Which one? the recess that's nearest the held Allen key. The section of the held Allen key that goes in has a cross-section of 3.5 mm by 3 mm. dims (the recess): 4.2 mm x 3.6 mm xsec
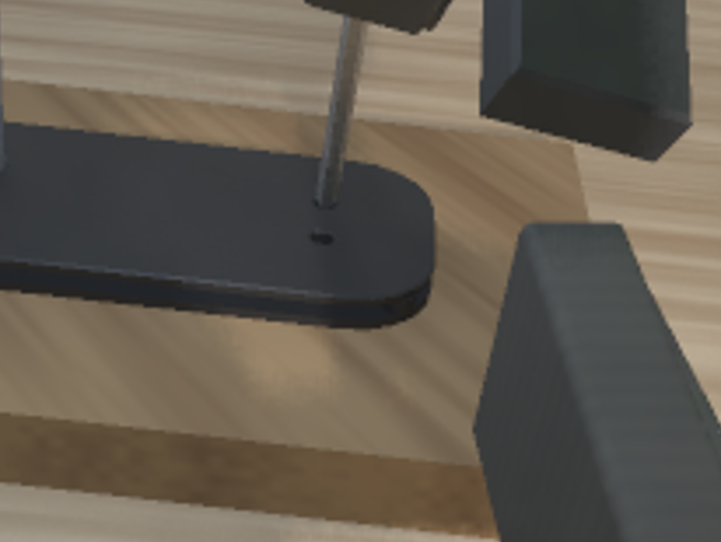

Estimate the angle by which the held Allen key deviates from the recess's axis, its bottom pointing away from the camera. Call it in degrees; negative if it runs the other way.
+29
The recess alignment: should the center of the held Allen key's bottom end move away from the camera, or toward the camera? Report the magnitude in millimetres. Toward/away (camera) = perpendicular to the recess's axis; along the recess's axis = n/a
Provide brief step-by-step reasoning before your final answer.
Bottom at (326, 199), recess at (325, 202)
Gap along the axis ≈ 2.2 mm
Pushed straight in, it lands at (324, 210)
Its miss has a component of 8.5 px toward the camera
Scale that way ≈ 3.01 px/mm
Offset = 8.5 / 3.01 = 2.8 mm
Final answer: 2.8 mm away
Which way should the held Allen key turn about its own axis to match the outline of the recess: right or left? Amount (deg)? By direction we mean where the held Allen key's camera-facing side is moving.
Hard to tell from this view: somewhere between 41° left and 34° right. I'd look again from closer, or from another side.
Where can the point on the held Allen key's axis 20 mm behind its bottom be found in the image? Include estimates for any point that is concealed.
(338, 127)
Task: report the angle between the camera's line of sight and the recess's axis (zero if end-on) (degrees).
61
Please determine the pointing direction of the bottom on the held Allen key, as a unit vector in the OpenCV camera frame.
[-0.06, 0.43, 0.90]
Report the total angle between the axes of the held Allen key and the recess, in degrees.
29
